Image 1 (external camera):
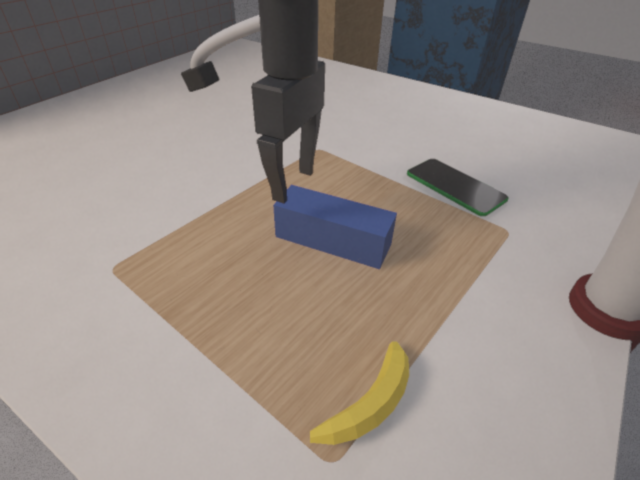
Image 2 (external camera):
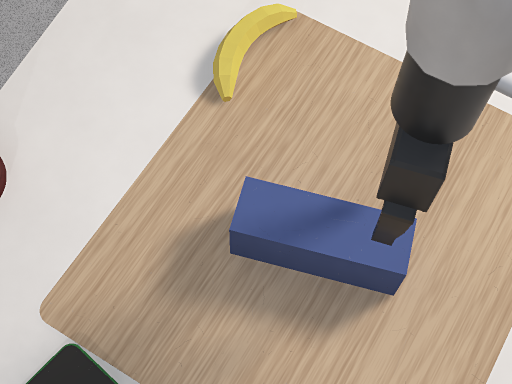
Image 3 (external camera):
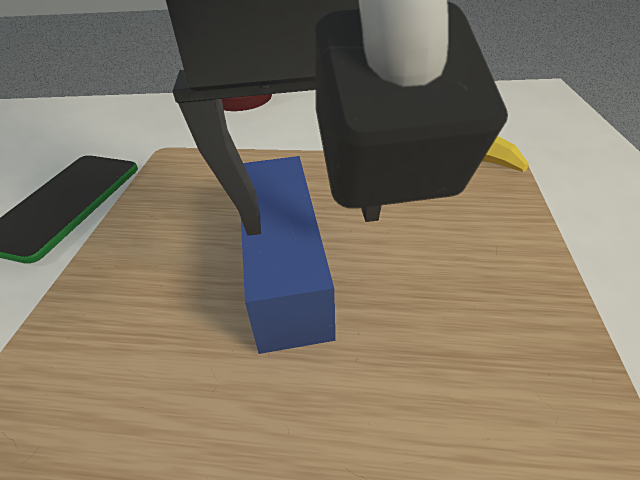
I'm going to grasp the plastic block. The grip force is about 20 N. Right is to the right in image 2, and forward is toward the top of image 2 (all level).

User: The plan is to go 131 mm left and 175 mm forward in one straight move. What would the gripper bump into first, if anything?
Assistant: Nothing
